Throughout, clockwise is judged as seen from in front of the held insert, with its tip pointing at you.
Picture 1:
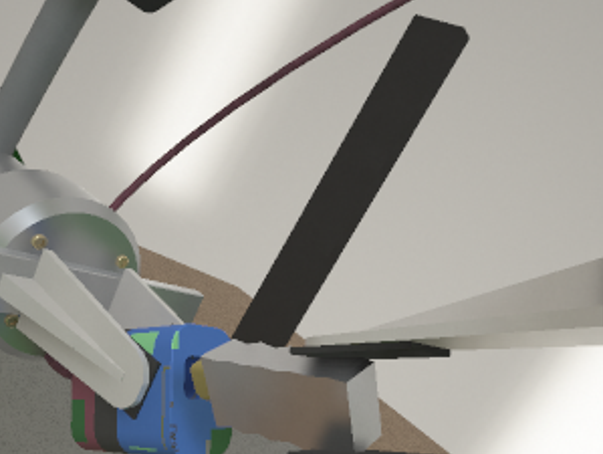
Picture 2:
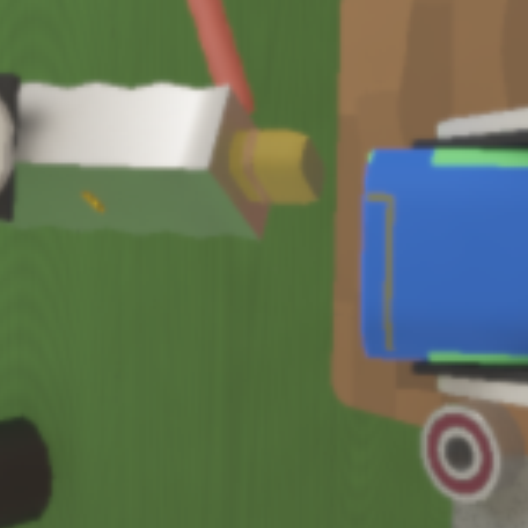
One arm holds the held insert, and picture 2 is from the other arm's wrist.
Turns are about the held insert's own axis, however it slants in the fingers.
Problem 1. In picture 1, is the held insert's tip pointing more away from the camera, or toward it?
away
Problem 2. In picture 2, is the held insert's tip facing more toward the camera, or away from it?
toward
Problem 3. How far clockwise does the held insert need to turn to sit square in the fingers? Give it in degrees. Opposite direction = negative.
-26
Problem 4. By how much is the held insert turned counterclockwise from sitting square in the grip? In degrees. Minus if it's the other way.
-26
